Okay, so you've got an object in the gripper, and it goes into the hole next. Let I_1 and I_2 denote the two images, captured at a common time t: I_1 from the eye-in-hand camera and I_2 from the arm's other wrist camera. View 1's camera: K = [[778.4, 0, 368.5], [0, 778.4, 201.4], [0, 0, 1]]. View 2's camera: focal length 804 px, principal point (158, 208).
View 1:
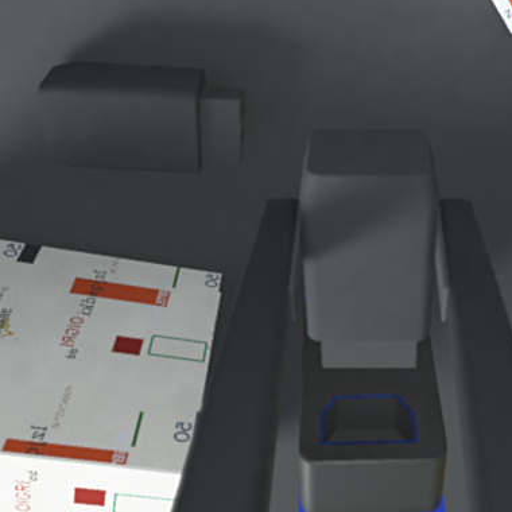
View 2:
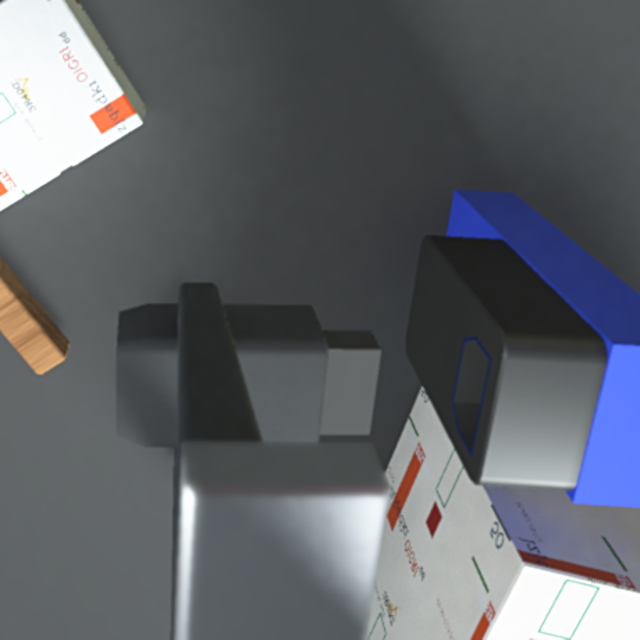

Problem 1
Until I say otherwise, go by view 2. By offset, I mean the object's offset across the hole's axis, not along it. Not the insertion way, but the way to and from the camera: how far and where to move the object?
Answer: 3 mm closer to the camera

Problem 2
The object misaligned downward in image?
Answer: No

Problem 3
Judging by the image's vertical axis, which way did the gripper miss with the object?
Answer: Up

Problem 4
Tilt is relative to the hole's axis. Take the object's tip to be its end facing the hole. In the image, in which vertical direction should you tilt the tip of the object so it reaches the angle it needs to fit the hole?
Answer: Down

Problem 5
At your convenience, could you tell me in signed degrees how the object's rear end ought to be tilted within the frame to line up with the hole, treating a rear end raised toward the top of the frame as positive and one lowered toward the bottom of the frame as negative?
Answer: +3°

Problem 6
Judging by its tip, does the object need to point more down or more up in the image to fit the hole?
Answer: down

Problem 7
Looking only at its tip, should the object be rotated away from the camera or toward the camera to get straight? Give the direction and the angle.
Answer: Toward the camera, 2°

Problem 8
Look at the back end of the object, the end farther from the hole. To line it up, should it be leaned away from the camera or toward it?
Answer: Away
